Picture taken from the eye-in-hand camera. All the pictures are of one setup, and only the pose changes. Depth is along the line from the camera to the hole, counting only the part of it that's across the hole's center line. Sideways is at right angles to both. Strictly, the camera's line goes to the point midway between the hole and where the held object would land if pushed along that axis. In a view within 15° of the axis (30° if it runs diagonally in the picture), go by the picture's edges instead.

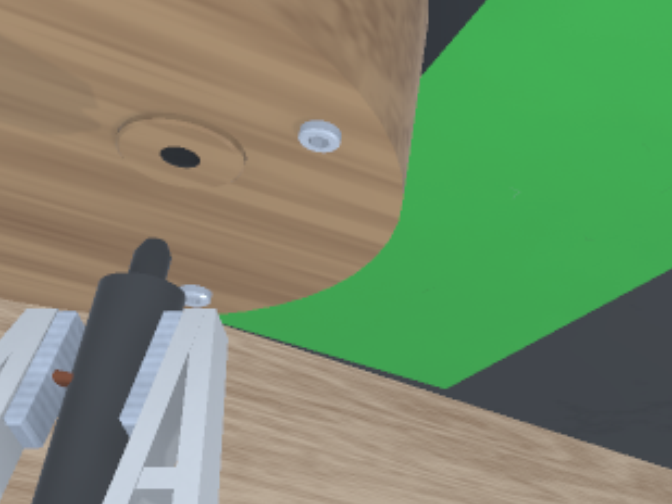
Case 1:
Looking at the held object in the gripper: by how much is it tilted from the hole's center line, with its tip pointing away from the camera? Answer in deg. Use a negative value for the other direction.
0
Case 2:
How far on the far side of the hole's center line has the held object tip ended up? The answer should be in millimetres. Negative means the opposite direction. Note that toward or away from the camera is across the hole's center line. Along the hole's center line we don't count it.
0.0
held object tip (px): [156, 243]
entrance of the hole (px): [180, 157]
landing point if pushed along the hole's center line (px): [180, 157]

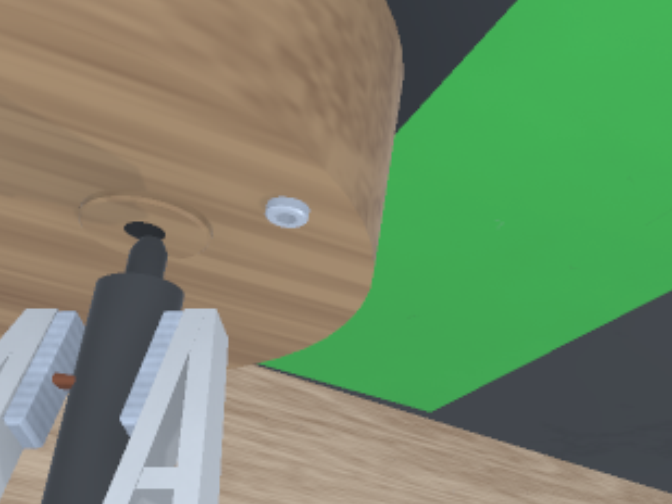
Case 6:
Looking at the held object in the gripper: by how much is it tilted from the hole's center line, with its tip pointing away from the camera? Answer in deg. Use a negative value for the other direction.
-1
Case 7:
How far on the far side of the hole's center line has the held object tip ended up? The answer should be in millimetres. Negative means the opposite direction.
-3.9
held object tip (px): [151, 240]
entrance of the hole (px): [144, 231]
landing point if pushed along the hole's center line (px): [158, 218]

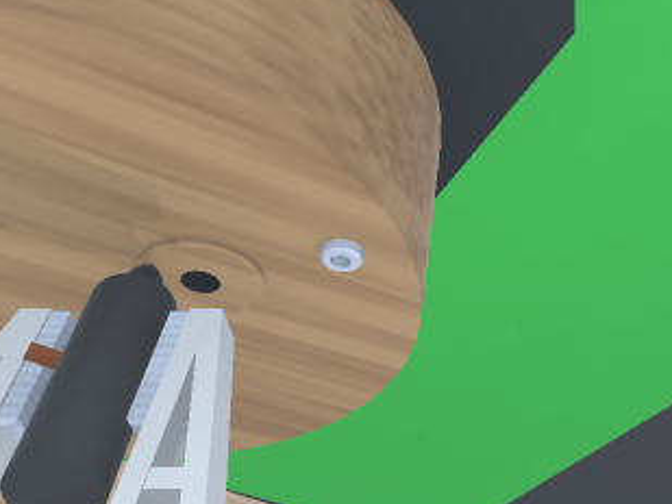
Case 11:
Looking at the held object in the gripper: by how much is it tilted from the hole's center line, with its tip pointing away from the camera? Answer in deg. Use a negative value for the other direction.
17
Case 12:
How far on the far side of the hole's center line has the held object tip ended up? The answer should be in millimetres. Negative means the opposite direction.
-1.3
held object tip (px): [148, 272]
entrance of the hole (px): [200, 282]
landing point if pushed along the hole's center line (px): [150, 264]

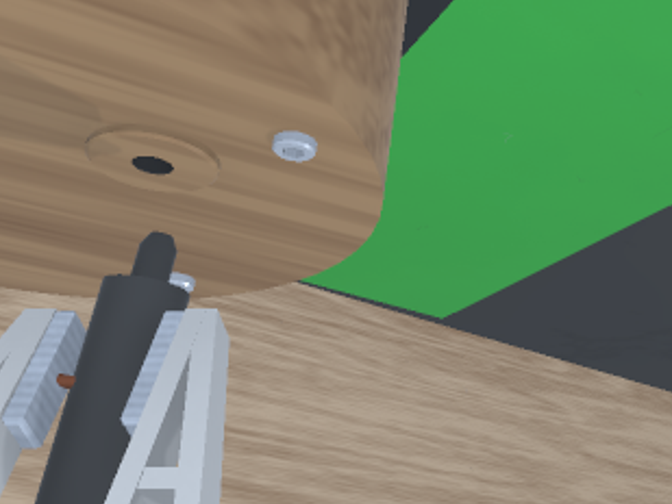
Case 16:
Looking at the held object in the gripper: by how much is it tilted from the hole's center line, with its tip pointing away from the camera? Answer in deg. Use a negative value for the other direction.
-6
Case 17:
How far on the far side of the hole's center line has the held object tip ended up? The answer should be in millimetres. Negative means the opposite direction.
-2.0
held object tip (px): [162, 235]
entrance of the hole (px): [152, 165]
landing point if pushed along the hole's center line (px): [178, 163]
